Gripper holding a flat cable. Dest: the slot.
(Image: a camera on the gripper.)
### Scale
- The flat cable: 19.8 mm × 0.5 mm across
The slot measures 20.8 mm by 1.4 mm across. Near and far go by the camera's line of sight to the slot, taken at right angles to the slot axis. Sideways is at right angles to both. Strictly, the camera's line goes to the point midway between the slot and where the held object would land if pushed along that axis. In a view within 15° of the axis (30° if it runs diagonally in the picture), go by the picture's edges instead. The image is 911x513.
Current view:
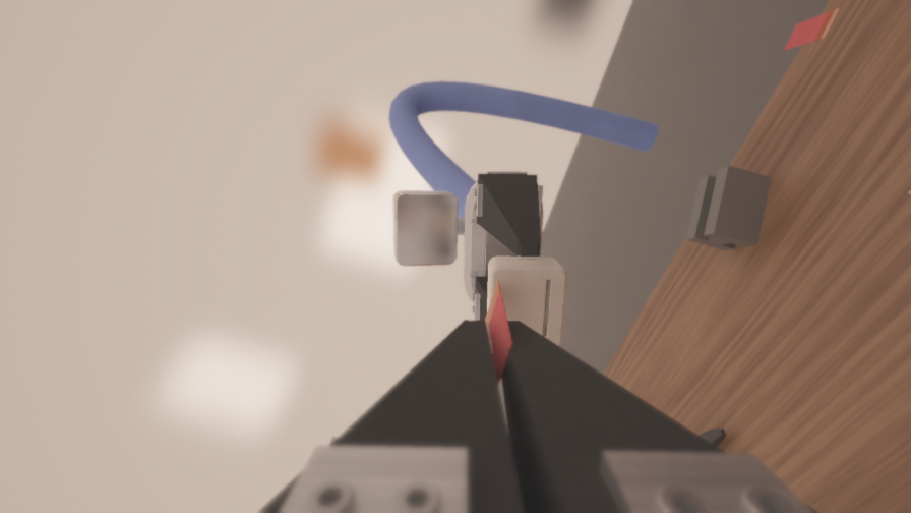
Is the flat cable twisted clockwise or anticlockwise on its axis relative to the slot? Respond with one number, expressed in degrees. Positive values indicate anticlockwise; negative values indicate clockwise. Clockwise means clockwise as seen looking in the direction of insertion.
-14.0
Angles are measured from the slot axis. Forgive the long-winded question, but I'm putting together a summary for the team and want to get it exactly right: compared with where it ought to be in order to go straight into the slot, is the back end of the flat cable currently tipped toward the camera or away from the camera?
Away
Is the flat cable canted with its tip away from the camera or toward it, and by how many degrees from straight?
Tip toward the camera, 3.6°
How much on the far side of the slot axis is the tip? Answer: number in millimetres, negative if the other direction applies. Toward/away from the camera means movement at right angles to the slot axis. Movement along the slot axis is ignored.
-9
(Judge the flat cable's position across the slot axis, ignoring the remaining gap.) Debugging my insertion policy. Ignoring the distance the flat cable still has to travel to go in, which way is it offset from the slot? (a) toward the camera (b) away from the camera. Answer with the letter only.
a
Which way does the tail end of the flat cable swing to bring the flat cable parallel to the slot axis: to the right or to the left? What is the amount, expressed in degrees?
1.7° right
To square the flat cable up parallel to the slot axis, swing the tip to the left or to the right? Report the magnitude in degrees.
1.7° left
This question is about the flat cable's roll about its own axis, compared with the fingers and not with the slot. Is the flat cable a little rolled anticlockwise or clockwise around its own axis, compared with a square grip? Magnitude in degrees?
14.0° clockwise
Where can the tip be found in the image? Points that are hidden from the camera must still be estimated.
(490, 305)
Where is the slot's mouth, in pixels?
(547, 308)
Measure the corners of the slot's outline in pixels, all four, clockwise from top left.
(546, 280), (551, 280), (547, 336), (542, 336)
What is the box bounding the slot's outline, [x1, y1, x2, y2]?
[542, 280, 551, 336]
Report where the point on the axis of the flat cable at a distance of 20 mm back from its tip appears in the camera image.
(493, 334)
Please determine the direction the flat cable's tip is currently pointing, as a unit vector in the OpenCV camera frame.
[0.01, -0.31, 0.95]
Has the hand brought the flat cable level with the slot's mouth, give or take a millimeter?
yes
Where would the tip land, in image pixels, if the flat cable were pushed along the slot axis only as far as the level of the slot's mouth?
(489, 304)
